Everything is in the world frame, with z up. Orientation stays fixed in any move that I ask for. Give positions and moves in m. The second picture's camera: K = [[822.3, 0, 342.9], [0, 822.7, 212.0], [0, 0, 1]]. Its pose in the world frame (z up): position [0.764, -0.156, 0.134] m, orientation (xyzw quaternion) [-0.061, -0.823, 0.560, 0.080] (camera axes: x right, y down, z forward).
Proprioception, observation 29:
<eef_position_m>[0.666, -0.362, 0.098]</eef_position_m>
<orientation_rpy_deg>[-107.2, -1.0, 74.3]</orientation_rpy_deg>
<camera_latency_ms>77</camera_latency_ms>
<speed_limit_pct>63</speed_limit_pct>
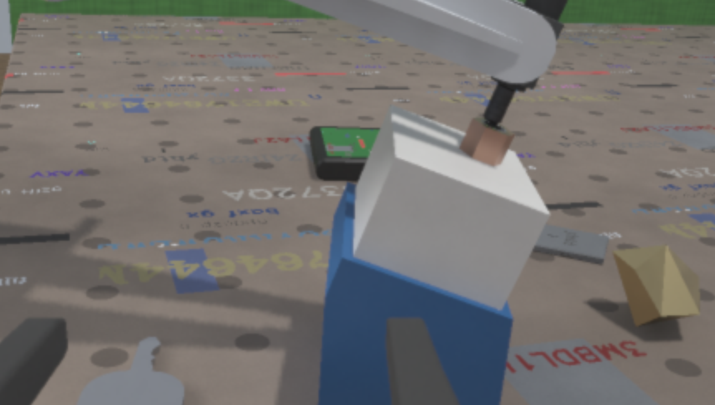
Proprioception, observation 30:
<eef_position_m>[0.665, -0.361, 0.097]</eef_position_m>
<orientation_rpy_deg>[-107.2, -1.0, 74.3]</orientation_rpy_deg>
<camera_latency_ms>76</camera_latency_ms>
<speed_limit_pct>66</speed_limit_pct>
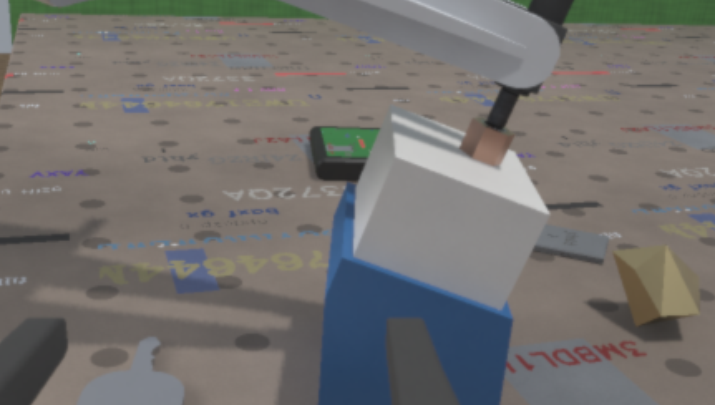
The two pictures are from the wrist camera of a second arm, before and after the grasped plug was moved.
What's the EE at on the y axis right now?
-0.361
